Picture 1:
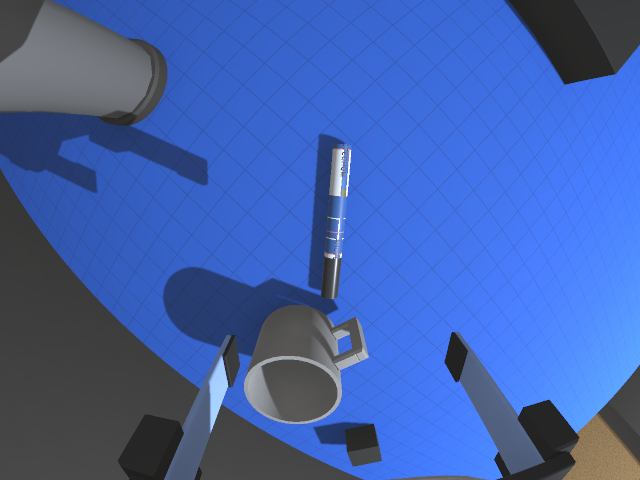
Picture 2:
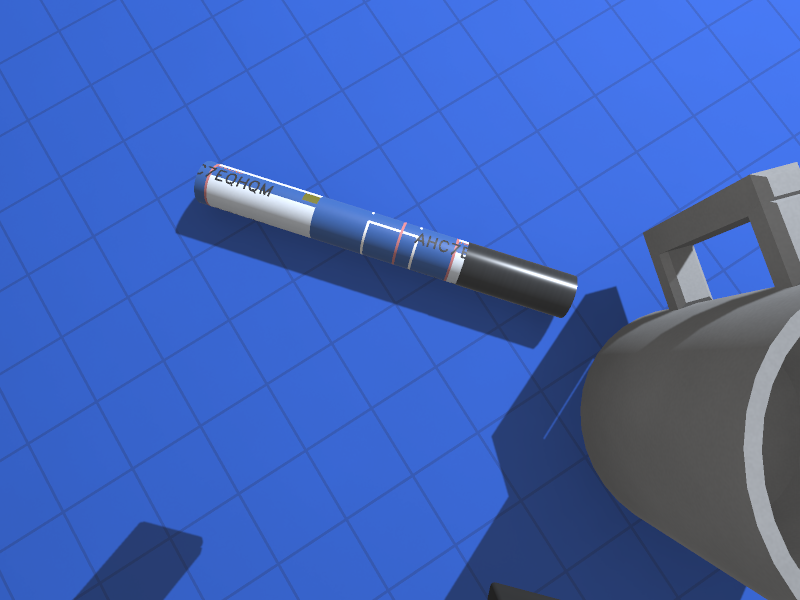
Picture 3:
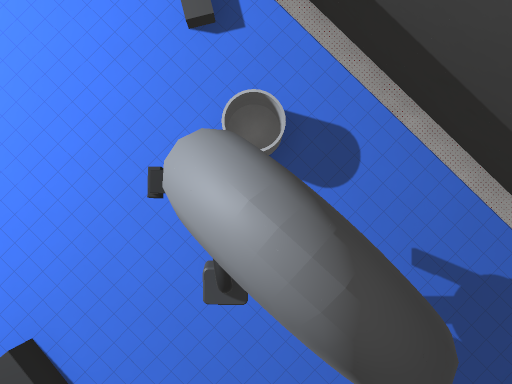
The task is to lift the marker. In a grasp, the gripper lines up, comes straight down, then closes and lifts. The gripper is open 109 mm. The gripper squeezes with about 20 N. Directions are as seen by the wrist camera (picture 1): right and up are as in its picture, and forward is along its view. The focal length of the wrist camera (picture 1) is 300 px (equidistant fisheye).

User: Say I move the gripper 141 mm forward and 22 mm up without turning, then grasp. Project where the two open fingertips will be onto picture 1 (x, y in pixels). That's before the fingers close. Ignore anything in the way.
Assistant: (276, 276) and (389, 276)

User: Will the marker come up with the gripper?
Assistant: Yes.
